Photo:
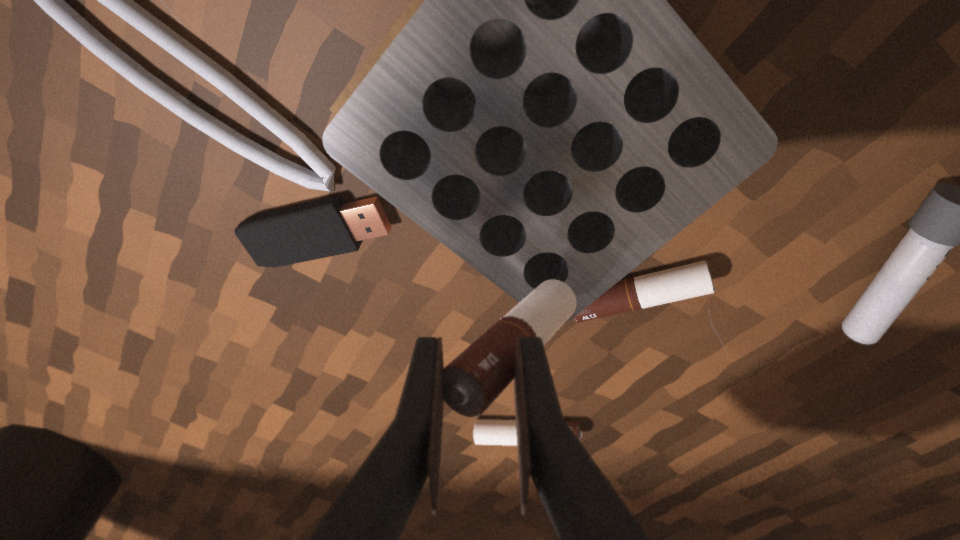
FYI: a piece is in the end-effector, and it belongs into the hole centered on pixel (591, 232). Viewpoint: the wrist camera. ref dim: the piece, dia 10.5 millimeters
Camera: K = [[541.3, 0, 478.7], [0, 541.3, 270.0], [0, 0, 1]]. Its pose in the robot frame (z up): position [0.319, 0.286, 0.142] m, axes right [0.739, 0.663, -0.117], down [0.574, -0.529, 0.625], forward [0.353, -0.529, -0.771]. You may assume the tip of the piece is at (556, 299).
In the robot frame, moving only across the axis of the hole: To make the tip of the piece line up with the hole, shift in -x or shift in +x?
-x
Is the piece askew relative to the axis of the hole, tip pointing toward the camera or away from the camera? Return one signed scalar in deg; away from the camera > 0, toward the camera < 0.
18
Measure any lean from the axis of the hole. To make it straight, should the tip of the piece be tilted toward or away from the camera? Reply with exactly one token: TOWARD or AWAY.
TOWARD
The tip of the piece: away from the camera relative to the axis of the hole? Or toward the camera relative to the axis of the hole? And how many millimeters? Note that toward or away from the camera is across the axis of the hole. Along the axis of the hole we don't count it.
away, 12.1 mm
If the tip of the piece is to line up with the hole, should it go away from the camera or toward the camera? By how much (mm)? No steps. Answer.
toward, 12.1 mm
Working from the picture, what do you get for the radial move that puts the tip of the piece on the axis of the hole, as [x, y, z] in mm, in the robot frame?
[-4.7, 16.3, -2.9]
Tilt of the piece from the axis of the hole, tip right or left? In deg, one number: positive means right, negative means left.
25
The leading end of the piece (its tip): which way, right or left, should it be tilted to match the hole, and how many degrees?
Left, 25°
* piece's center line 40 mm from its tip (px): (472, 381)
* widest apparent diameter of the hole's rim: 48 px
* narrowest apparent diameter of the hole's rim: 41 px
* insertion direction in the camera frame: [0.00, -0.52, 0.85]
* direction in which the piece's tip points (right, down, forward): [0.50, -0.33, 0.80]
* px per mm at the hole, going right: 4.3
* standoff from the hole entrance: 5.2 mm
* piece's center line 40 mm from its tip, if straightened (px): (583, 425)
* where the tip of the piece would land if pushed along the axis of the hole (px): (553, 287)
